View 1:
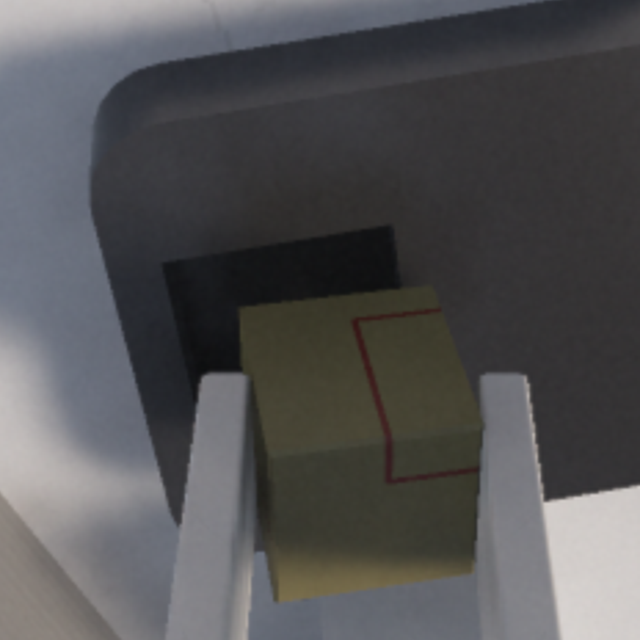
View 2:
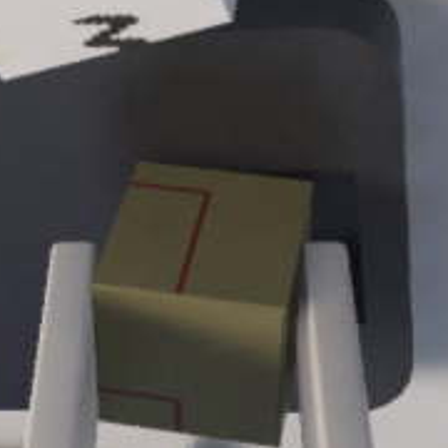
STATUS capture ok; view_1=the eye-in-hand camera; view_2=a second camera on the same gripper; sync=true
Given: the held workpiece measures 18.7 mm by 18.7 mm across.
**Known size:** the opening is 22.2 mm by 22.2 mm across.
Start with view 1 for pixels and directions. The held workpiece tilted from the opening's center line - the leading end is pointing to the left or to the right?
Left
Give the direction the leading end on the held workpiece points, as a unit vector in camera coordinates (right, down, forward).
[-0.19, -0.55, 0.82]
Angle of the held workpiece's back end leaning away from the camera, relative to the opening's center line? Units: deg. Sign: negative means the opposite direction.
1
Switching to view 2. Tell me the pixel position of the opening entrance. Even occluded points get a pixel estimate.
[260, 250]
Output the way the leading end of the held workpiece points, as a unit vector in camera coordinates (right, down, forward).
[0.19, -0.53, 0.82]
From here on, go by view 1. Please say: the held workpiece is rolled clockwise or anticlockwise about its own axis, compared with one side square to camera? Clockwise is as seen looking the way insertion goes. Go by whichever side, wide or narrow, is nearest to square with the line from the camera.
Clockwise
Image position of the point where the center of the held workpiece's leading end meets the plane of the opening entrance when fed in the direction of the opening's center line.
[334, 356]
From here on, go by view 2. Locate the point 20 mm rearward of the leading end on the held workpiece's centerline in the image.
[188, 367]
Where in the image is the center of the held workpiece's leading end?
[224, 237]
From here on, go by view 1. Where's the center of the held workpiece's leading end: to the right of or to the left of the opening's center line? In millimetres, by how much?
Right, 4 mm
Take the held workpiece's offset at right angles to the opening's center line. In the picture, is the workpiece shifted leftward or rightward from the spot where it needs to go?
It's shifted rightward.
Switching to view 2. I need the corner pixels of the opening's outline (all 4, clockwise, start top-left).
[149, 173], [355, 169], [365, 323], [175, 323]
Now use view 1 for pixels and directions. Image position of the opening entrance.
[294, 334]
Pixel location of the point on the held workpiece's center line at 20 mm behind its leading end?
[375, 514]
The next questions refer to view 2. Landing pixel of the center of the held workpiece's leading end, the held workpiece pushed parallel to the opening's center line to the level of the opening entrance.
[225, 226]
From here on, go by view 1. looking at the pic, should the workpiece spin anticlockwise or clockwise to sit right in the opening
anticlockwise
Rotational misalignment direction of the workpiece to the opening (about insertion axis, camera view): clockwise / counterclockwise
clockwise
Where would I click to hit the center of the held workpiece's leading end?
[336, 368]
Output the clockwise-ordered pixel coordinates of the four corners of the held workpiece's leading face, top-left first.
[242, 307], [426, 286], [422, 424], [250, 446]
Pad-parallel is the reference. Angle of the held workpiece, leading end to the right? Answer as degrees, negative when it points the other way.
-11
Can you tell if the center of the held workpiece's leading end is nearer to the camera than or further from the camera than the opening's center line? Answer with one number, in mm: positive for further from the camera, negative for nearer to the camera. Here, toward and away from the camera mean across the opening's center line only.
4
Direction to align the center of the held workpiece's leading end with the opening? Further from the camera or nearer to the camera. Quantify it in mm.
Nearer, 4 mm
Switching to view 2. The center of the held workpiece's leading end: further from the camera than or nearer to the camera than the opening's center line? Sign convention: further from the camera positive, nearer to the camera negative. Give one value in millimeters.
-3
